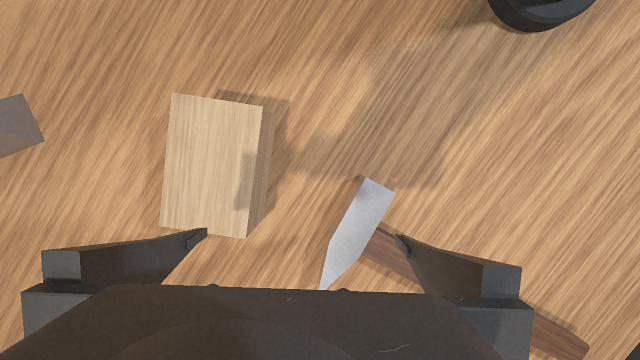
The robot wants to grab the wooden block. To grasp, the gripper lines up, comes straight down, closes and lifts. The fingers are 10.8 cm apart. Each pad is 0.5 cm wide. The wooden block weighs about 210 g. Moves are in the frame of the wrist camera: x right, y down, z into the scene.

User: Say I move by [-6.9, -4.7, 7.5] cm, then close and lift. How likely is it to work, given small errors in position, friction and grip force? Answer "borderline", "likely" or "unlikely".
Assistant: likely

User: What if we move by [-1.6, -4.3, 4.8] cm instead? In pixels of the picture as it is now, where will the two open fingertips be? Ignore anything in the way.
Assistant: [212, 163] and [355, 168]

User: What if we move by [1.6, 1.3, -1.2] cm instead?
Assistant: [227, 260] and [429, 266]

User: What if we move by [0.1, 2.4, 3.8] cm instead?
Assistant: [231, 254] and [381, 259]
